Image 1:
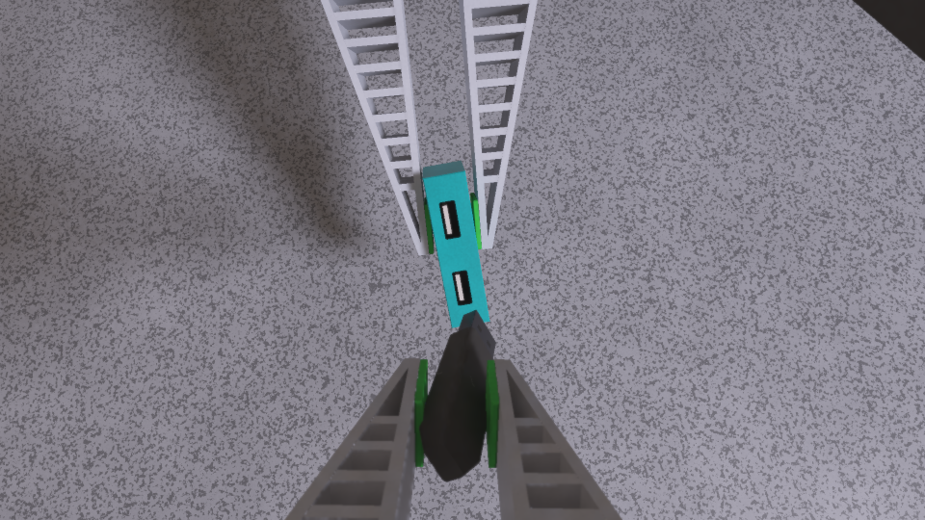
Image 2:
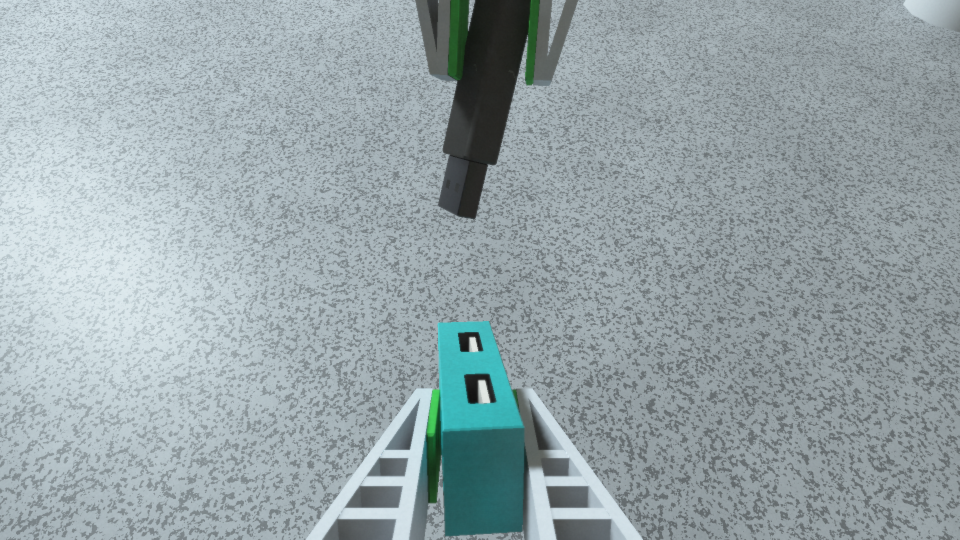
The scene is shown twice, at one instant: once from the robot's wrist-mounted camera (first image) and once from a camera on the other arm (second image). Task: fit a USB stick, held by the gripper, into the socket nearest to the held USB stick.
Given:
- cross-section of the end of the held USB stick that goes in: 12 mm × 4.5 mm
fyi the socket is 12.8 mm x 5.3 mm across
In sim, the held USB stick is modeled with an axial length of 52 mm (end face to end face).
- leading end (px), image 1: x=479, y=328
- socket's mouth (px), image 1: x=462, y=288
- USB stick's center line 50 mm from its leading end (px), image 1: x=445, y=455
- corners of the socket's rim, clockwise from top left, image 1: x=451, y=272, x=467, y=269, x=472, y=303, x=457, y=306
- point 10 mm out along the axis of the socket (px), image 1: x=464, y=300
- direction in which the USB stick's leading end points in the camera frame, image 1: [0.18, -0.38, 0.91]
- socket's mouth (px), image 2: x=470, y=341
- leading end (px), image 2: x=455, y=212
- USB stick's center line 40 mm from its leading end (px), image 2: x=498, y=25
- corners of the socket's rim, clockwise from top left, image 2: x=457, y=332, x=478, y=331, x=483, y=351, x=460, y=352
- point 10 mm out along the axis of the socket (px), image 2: x=469, y=300
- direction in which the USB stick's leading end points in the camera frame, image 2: [-0.23, 0.95, 0.20]
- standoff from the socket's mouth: 30.6 mm
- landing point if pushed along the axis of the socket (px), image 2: x=457, y=341
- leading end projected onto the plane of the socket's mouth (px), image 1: x=471, y=286
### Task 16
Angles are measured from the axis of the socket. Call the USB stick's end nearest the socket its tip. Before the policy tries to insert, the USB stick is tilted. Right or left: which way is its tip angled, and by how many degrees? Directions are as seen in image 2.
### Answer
Left, 13.6 degrees
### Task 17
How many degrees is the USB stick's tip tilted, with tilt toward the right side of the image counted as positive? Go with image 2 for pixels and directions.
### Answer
-13.6°
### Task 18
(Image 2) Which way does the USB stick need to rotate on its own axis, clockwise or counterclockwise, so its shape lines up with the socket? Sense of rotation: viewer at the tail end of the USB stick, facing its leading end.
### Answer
clockwise
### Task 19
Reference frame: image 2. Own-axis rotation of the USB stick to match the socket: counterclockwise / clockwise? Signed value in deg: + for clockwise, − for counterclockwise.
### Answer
20.0
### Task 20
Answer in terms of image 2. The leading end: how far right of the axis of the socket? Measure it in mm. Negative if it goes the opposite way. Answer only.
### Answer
-3.0
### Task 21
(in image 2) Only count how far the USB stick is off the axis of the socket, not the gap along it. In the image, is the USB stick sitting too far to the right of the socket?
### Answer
No
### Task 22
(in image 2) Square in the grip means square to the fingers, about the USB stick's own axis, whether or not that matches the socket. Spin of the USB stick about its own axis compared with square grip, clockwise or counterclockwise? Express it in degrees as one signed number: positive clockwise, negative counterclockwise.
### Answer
-30.4
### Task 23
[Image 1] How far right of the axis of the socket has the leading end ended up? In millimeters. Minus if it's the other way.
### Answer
3.0
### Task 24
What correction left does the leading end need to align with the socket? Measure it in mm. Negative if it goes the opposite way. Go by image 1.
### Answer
3.0
